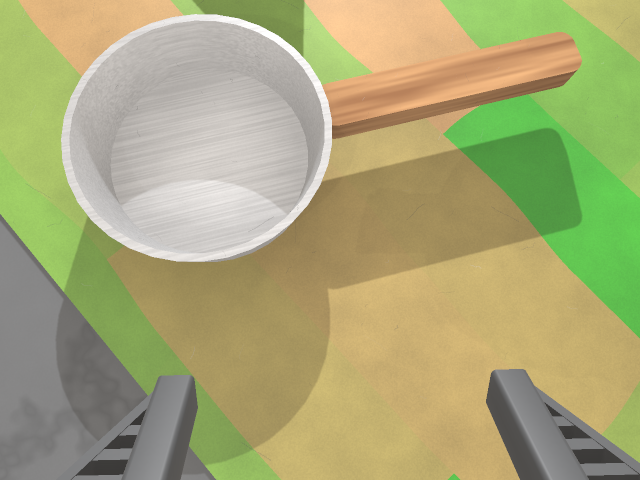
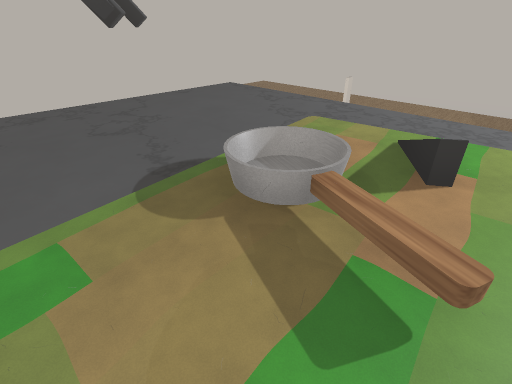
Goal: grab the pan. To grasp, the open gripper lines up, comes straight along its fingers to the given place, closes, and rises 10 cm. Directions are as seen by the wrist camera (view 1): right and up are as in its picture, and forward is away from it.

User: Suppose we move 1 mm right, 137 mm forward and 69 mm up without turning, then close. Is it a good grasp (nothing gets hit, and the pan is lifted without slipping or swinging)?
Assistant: No
